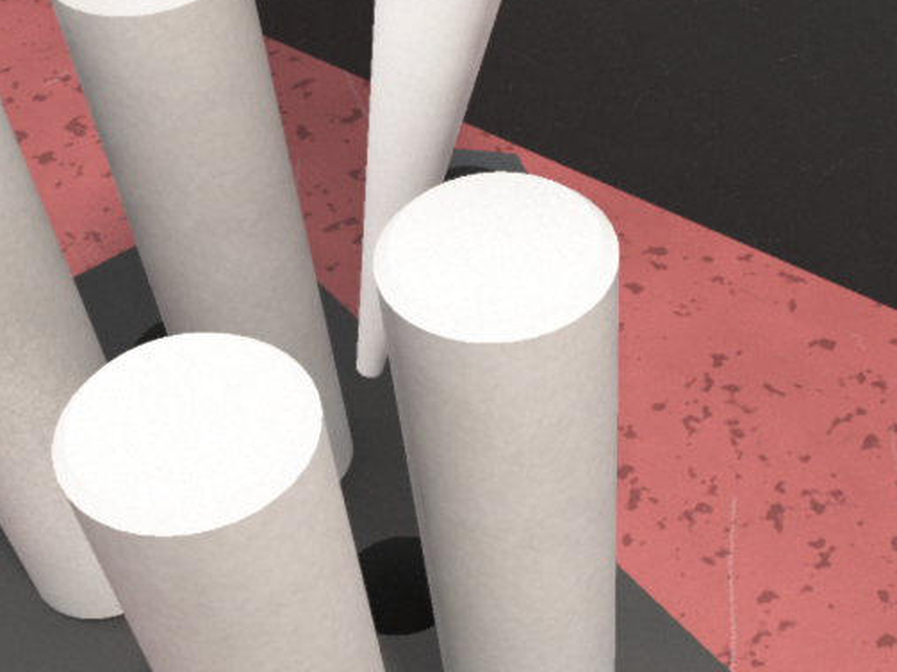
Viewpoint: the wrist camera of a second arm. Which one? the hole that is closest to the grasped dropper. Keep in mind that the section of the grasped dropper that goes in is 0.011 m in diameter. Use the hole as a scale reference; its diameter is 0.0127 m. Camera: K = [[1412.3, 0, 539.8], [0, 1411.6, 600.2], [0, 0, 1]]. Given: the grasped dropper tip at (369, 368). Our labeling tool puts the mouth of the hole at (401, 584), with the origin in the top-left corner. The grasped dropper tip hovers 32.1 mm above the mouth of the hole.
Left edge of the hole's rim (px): (340, 596)
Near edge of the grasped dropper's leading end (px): (371, 377)
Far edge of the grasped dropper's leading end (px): (367, 359)
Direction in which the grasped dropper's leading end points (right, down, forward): [-0.23, 0.60, 0.76]
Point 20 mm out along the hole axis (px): (375, 459)
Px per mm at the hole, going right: 9.7
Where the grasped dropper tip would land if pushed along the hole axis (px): (411, 586)
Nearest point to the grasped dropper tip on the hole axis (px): (357, 366)
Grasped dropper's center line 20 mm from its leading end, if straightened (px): (332, 176)
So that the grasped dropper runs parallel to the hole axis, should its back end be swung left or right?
Left
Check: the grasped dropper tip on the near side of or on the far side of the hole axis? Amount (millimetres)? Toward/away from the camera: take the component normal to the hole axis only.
0.5 mm to the near side
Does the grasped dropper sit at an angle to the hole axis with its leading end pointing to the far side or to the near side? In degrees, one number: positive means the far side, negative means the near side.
0
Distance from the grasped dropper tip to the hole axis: 1.1 mm
